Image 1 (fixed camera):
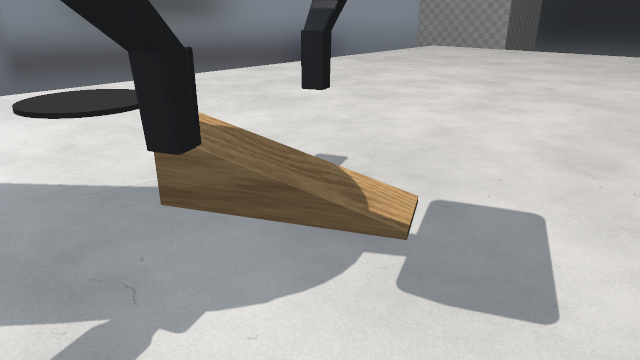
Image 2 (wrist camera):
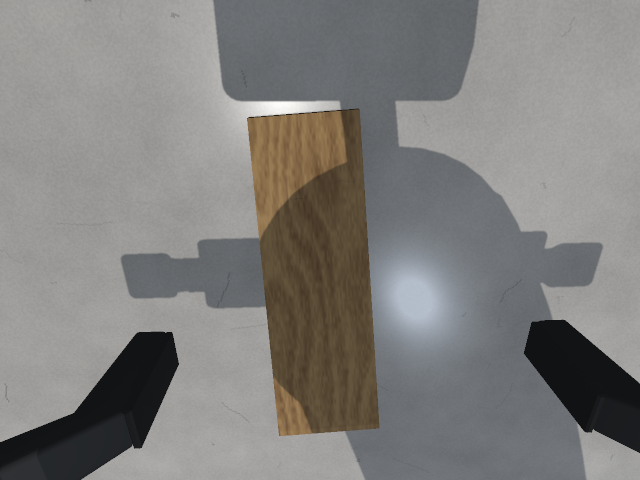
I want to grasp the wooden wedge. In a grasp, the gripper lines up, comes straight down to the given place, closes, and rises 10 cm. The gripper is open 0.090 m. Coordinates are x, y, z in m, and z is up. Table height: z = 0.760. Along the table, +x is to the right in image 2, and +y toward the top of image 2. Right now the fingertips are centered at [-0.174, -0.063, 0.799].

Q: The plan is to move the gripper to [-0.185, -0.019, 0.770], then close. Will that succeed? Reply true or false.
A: false
